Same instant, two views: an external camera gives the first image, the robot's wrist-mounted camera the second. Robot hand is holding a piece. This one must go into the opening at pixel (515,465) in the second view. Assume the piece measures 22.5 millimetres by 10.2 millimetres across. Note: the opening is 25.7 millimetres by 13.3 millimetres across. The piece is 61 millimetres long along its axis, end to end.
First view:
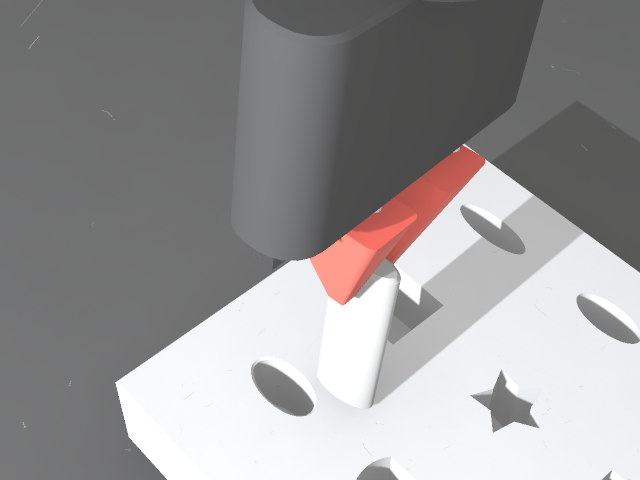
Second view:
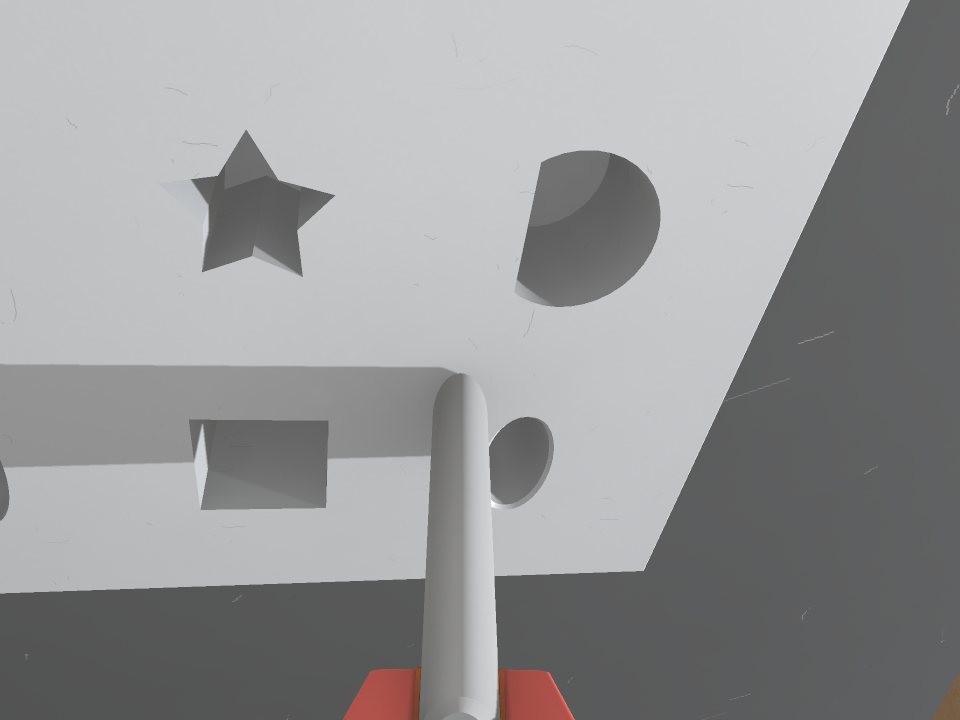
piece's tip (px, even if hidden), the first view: [344, 388]
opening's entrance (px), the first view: [283, 386]
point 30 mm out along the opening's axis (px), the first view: [281, 332]
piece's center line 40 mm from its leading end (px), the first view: [359, 307]
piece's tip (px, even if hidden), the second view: [460, 415]
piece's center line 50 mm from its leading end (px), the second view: [459, 667]
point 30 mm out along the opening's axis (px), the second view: [548, 593]
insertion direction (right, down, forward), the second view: [-0.14, -0.63, 0.77]
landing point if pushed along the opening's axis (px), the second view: [459, 413]
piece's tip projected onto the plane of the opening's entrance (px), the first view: [344, 390]

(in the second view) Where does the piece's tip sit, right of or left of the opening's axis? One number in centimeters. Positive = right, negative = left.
-0.85

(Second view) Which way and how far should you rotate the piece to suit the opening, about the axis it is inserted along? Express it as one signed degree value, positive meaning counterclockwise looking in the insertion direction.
-7°

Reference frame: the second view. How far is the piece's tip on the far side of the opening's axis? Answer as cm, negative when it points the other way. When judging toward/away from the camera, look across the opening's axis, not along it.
-1.77

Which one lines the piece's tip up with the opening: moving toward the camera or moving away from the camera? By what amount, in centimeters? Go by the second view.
away, 1.77 cm

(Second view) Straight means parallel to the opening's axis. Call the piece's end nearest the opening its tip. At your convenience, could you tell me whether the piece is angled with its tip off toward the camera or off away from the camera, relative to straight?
Away
